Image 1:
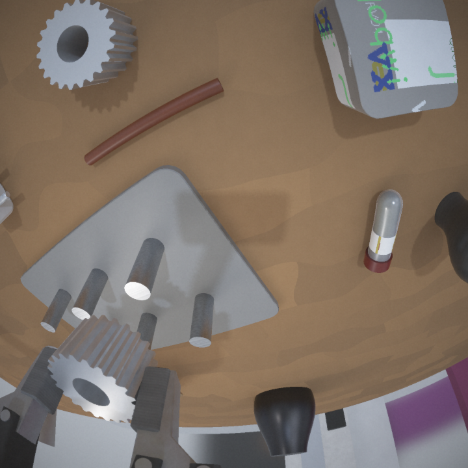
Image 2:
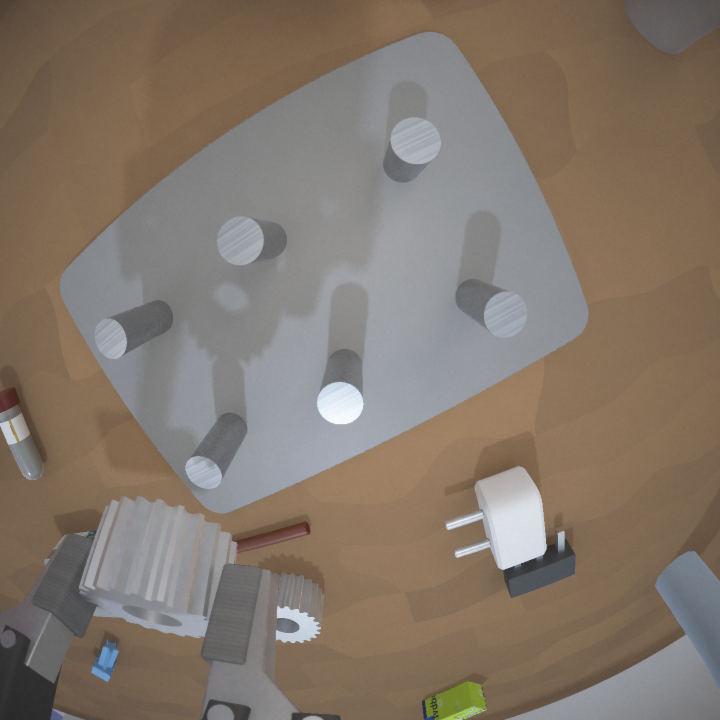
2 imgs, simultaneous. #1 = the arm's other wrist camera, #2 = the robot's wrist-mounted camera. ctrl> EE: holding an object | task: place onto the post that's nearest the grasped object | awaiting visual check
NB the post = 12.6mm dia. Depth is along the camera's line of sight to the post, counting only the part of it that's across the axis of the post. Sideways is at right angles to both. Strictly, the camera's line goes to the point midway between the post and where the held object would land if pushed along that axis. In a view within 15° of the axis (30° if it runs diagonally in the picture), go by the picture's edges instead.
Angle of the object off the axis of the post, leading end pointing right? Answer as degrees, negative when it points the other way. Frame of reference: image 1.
+11.6
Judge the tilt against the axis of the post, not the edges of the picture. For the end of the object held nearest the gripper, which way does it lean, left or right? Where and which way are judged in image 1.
left
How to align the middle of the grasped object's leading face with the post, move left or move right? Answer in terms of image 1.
Right
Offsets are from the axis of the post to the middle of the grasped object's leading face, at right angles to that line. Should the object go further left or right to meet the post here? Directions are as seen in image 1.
right
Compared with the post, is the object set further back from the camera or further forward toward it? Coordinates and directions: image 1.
Further back
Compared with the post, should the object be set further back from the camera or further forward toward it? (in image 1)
Further forward
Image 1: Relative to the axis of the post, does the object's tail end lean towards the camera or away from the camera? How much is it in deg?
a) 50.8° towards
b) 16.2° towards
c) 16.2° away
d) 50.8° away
b
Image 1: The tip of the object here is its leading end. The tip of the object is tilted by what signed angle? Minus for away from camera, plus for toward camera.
-16.2°
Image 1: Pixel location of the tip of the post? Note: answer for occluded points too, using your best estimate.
(137,291)
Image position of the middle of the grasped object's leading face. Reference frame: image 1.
(115,351)
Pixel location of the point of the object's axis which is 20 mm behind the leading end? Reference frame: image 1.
(93,387)
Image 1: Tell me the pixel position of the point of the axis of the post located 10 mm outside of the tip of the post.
(131,308)
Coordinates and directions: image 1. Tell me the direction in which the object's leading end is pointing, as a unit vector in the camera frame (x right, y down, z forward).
[0.05, -0.29, 0.96]
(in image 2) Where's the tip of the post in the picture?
(203,473)
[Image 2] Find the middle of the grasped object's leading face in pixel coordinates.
(169,535)
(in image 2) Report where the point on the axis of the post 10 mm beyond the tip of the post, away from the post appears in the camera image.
(192,491)
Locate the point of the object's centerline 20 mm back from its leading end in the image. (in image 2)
(153,607)
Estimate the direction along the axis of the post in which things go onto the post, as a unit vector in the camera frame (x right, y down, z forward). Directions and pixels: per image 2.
[0.00, -0.30, 0.95]
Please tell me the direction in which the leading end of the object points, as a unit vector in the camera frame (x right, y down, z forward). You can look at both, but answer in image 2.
[-0.05, -0.60, 0.80]
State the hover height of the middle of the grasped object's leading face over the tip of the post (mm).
31 mm
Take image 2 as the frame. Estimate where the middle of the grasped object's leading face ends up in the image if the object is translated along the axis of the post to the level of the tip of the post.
(207,470)
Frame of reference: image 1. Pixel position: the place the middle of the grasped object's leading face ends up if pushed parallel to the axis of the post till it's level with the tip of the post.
(134,293)
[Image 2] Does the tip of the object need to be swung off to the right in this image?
Yes.
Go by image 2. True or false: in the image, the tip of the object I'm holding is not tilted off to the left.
False
